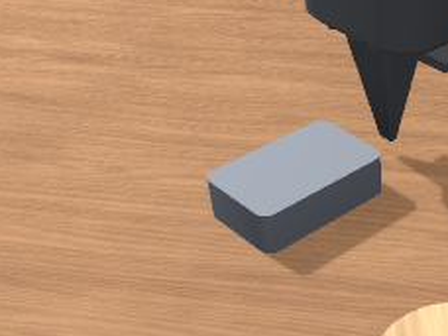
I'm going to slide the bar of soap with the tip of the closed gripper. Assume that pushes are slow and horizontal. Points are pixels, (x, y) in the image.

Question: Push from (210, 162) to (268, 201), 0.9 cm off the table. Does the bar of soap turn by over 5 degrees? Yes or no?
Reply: Yes
